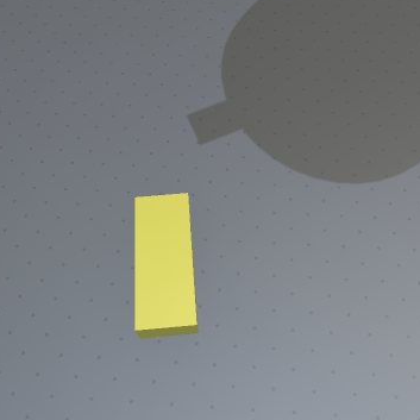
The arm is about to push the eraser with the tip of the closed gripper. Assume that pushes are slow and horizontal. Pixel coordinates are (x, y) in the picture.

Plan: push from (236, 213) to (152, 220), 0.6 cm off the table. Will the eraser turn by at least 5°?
Yes
